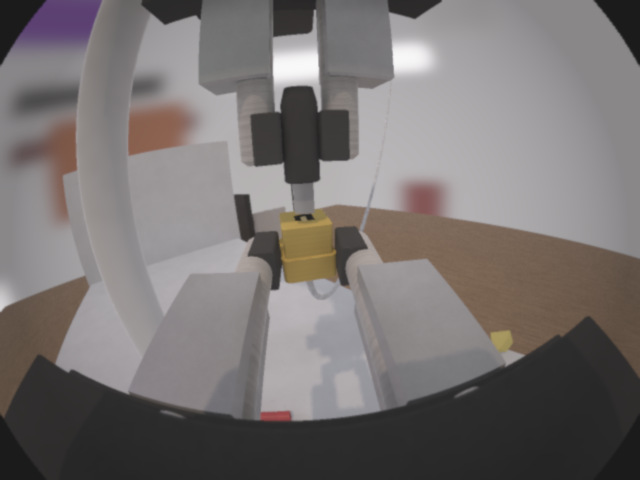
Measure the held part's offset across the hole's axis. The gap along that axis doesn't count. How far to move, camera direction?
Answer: 5.3 mm away from the camera.
